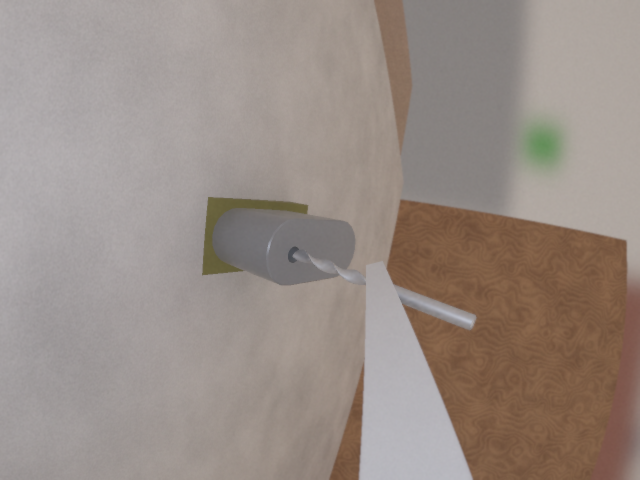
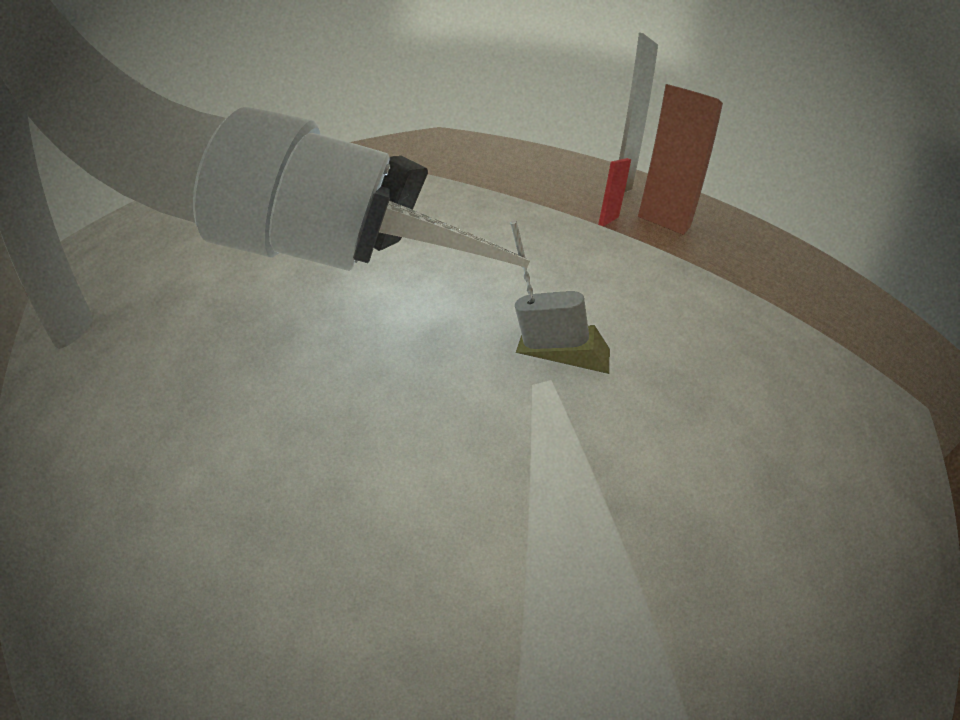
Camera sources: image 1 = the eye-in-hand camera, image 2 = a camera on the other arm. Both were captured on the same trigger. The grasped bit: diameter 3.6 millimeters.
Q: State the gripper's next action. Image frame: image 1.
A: Swing the grasped bit's back end 5° up in the image and 3° closer to the camera, pivoting on its leading end. Shift the grasped bit 0.6 mm down in the image and 0.8 mm closer to the camera. Then push it straight in.
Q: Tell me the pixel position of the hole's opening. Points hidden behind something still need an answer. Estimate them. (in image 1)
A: (293, 254)
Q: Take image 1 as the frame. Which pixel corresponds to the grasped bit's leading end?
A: (296, 253)
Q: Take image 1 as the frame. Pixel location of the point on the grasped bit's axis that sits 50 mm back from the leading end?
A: (464, 319)
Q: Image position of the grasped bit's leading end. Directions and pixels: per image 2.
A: (532, 301)
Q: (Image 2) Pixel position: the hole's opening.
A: (530, 302)
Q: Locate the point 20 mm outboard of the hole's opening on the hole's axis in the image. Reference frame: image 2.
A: (523, 272)
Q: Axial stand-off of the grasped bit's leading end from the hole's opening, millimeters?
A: 0.2 mm
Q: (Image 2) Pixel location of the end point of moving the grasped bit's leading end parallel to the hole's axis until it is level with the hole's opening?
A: (532, 301)
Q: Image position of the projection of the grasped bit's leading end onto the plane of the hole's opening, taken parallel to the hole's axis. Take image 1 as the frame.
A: (296, 253)
